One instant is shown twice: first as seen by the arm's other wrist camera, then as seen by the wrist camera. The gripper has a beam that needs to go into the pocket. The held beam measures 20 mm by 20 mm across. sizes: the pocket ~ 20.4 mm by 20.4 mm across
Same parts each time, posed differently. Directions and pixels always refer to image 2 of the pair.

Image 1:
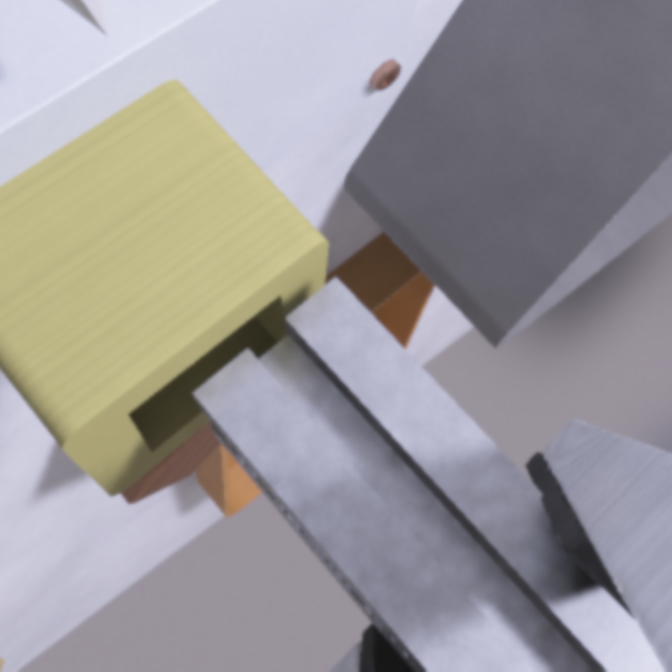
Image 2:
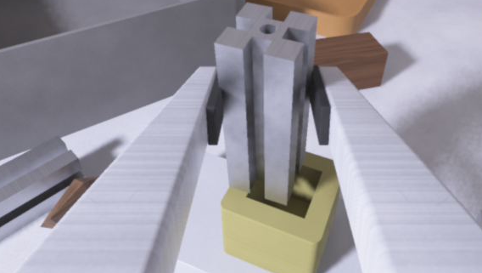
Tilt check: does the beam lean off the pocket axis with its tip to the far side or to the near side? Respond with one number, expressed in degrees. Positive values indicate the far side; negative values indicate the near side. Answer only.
+4
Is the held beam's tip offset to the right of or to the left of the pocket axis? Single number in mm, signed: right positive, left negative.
-6.1
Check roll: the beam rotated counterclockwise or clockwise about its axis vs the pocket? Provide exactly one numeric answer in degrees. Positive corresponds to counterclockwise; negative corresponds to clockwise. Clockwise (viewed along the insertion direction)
+2
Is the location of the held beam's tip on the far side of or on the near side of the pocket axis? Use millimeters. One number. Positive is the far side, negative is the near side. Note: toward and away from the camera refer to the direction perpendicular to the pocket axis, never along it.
+2.2
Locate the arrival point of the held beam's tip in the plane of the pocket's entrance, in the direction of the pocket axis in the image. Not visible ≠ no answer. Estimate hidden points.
(268, 177)
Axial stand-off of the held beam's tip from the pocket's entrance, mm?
3.1 mm

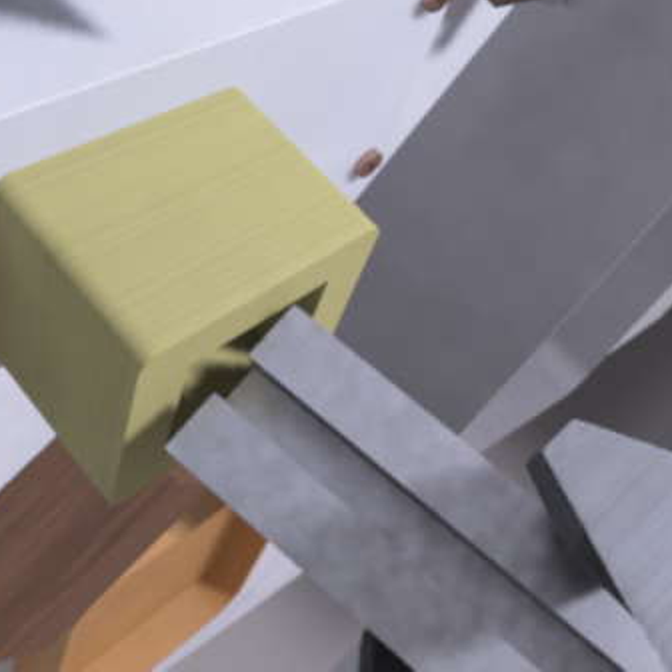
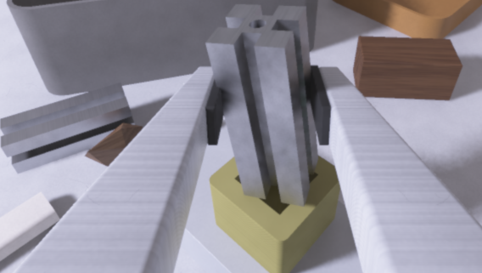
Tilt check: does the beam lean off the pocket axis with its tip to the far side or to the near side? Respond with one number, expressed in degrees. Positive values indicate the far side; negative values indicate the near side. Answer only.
-4
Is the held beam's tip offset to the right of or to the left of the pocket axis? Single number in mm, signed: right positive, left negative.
+2.0
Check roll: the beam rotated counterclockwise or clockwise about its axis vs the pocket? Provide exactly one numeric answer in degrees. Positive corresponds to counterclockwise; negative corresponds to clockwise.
+24
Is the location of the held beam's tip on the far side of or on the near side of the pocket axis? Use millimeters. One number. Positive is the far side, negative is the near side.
-1.7
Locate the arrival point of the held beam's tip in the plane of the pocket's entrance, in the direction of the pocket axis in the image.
(282, 180)
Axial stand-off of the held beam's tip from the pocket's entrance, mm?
2.7 mm

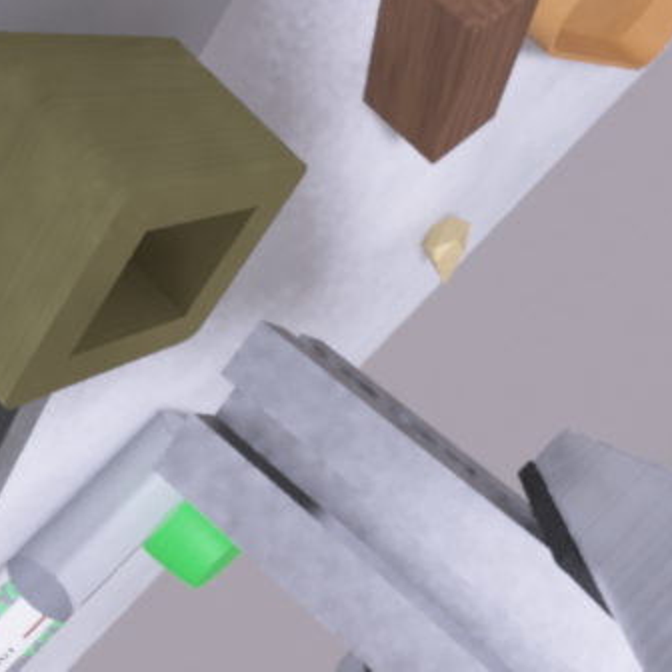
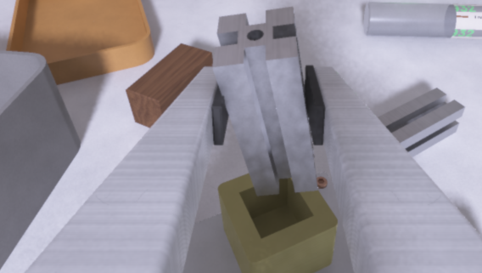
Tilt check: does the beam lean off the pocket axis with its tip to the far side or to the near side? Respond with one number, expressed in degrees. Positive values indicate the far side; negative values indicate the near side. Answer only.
+6
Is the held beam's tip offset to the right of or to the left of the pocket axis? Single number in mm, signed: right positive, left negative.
+3.7
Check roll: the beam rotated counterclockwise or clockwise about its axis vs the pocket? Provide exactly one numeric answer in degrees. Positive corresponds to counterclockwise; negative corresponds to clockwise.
-25
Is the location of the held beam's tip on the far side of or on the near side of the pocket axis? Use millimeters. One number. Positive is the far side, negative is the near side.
+3.2
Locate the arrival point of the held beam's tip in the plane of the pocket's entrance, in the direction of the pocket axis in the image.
(285, 196)
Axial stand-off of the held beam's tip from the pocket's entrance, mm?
16.7 mm
